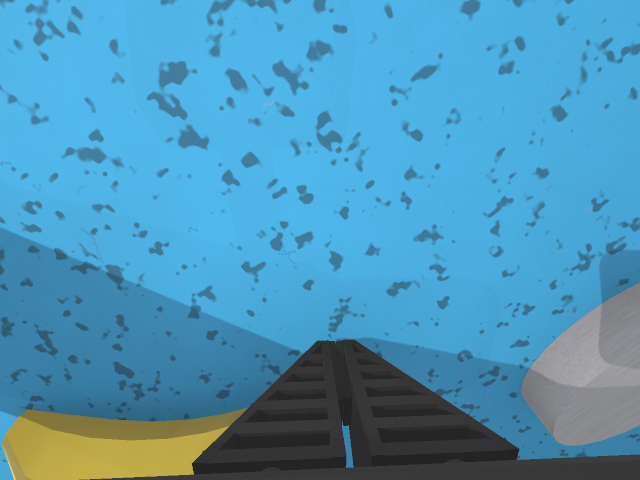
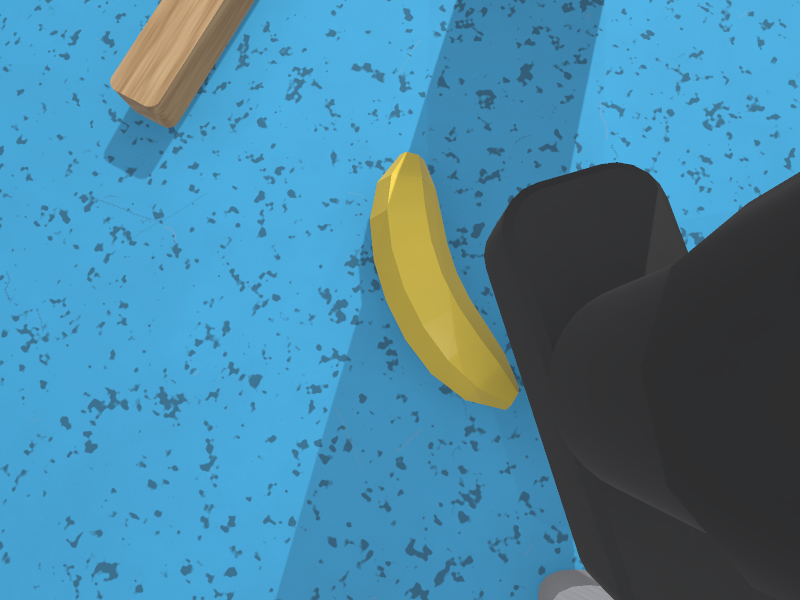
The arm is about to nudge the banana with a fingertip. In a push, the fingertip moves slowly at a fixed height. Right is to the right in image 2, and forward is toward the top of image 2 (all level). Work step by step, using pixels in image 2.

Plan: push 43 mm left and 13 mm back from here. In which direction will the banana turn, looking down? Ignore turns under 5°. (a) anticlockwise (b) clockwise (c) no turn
Center of mass: (430, 283)
Path: (554, 384) to (461, 412)
Looking along the push, its line passes 60 mm left of the center of mass.
Pushing on the left turns it clockwise.
Answer: b
